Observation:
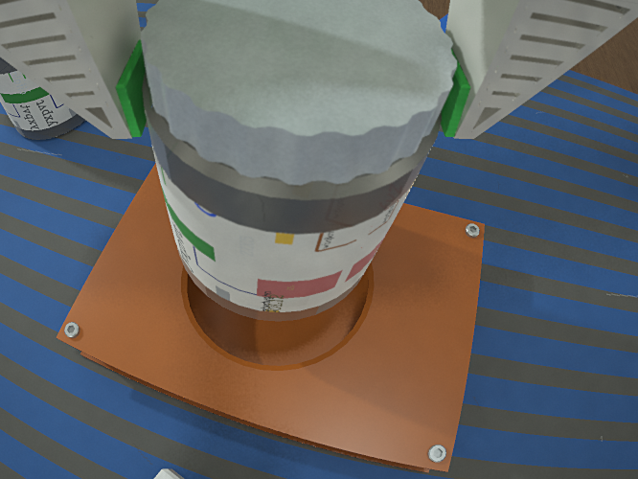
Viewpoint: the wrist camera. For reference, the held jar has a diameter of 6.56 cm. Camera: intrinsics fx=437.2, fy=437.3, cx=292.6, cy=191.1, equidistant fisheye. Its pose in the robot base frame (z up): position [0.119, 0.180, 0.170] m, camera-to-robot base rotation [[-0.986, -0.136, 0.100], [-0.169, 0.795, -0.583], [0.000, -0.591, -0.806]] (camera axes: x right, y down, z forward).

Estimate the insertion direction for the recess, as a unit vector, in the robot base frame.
[0.00, 0.00, -1.00]
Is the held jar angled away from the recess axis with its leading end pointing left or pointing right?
Left
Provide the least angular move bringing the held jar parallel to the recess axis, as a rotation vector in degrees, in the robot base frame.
[0, 6, 0]
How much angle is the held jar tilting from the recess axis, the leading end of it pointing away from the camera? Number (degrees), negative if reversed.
1
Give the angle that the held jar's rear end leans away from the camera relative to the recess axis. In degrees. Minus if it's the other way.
-1
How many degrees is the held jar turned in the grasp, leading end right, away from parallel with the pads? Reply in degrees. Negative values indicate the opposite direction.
-6
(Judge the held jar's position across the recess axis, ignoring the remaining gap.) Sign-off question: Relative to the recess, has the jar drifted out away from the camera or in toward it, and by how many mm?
Out away from the camera, 6.8 mm
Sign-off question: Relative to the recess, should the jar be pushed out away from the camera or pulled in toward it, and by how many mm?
In toward the camera, 6.8 mm
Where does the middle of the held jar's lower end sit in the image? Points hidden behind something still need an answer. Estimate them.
(275, 229)
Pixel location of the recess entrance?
(276, 275)
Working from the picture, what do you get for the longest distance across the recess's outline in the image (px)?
182
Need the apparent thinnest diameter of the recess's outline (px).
164
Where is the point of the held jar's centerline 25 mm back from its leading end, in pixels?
(280, 184)
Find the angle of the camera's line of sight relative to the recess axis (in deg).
25
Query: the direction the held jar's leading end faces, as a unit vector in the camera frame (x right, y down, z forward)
[-0.10, 0.58, 0.81]
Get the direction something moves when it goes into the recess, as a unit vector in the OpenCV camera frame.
[0.00, 0.59, 0.81]
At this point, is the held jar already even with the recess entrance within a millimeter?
No
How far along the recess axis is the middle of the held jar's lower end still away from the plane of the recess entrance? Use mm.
21.6 mm
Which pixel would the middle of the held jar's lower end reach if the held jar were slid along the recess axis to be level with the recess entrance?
(277, 259)
